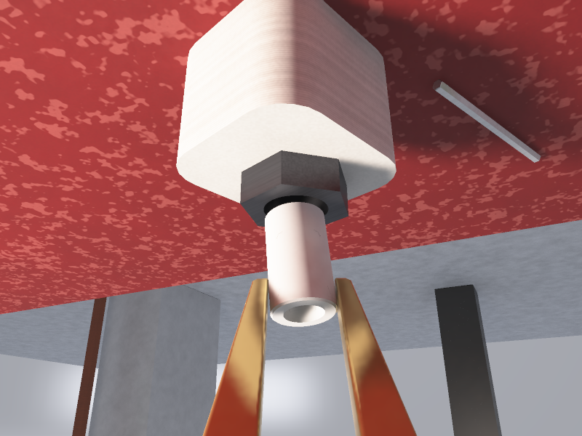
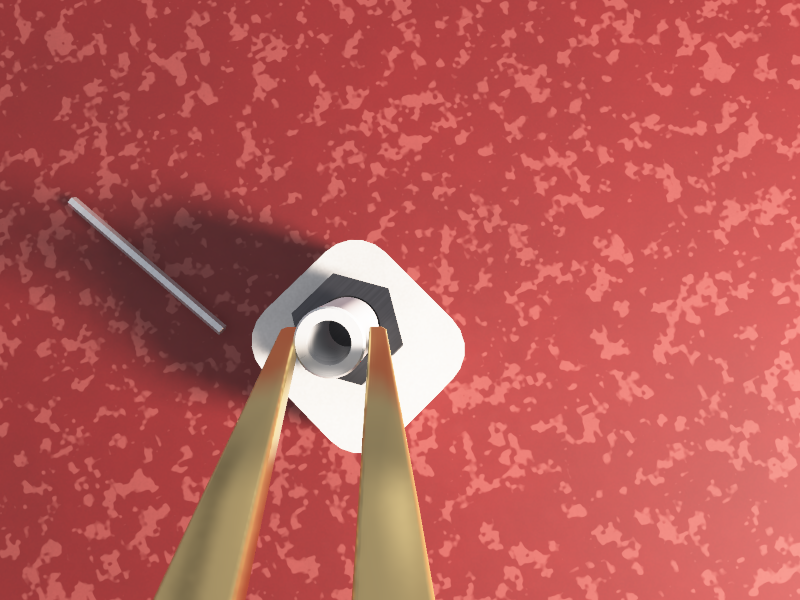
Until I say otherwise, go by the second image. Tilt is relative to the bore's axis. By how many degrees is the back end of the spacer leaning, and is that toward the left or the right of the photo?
4°, toward the left.

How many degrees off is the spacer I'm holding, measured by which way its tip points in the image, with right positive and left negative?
4°

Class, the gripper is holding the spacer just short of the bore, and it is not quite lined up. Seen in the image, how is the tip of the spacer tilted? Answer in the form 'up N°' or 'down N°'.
up 10°

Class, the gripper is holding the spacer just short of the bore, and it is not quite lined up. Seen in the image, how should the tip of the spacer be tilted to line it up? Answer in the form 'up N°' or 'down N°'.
down 10°
